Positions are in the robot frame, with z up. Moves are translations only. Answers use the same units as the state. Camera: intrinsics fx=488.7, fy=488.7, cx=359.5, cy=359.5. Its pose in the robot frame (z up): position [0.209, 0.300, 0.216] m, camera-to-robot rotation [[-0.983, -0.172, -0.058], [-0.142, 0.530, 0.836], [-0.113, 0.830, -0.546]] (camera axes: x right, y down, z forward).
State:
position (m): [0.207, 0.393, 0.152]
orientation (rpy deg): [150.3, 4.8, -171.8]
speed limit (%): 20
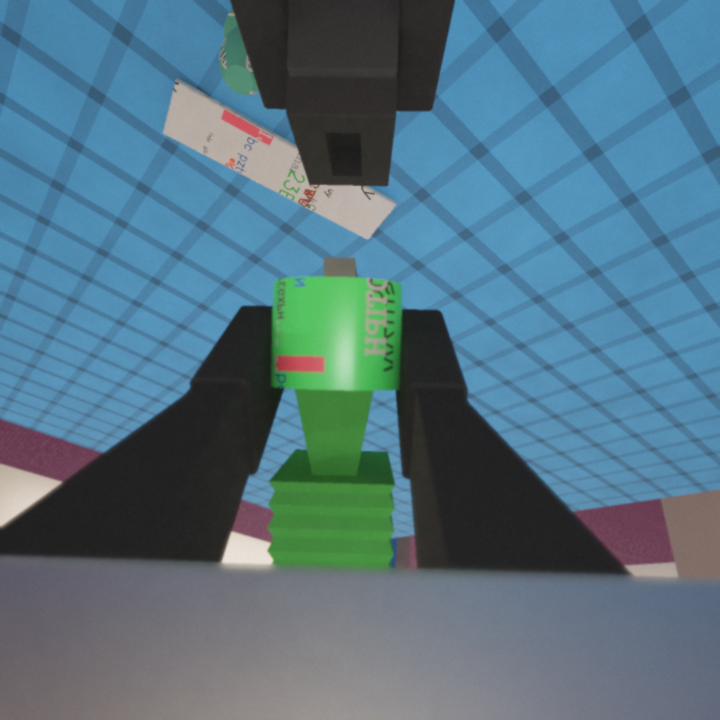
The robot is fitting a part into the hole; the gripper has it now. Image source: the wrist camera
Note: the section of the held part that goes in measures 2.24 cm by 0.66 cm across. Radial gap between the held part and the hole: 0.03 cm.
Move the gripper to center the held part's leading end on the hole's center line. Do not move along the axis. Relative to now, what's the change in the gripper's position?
[0.000, 0.000, 0.000]

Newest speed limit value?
20%
